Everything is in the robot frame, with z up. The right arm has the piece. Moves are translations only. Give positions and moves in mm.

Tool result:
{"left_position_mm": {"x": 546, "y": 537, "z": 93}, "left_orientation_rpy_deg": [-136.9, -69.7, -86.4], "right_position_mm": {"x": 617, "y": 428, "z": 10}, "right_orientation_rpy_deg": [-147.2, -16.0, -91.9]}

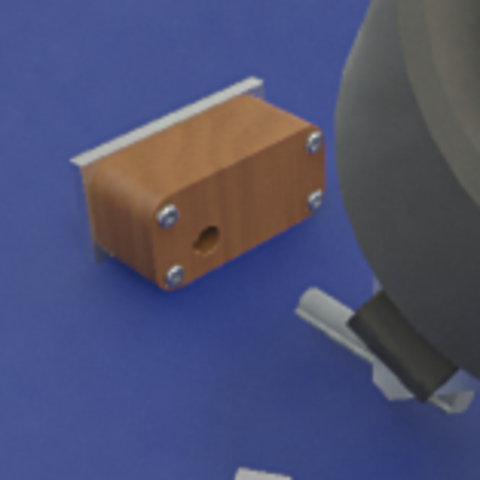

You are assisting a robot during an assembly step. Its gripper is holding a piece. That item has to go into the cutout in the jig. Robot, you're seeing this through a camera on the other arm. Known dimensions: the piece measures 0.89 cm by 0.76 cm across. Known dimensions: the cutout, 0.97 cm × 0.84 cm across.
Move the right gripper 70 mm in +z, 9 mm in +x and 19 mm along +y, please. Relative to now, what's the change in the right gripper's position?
{"x": 9, "y": 19, "z": 70}
